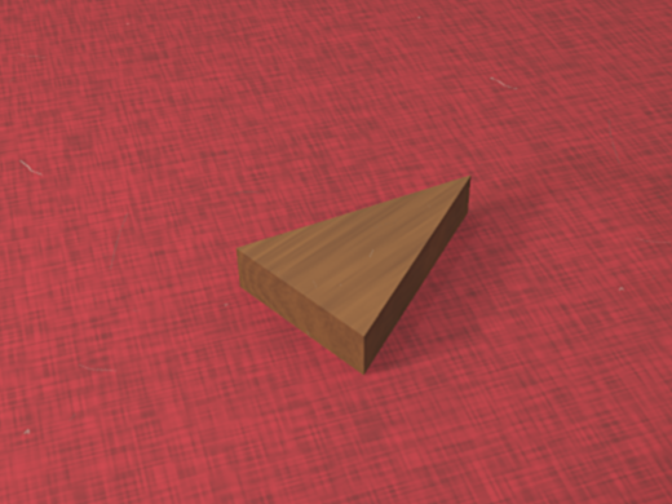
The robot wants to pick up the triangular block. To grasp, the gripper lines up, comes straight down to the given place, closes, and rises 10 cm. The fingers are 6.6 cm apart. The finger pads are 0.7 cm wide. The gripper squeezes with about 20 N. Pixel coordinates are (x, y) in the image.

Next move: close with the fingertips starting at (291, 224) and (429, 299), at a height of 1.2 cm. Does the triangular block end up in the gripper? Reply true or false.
true
